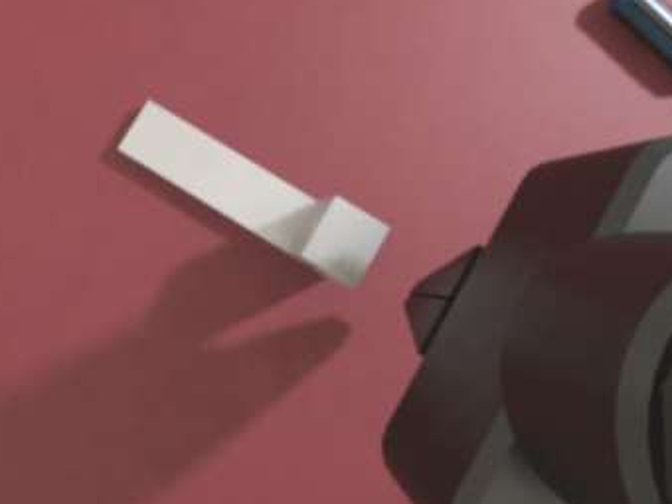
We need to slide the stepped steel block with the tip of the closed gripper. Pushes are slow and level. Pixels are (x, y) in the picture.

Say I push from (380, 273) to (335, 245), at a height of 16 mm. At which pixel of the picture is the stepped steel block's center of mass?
(284, 214)

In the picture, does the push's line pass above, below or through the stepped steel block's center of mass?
Through it

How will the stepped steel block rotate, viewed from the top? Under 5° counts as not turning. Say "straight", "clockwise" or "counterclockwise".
straight
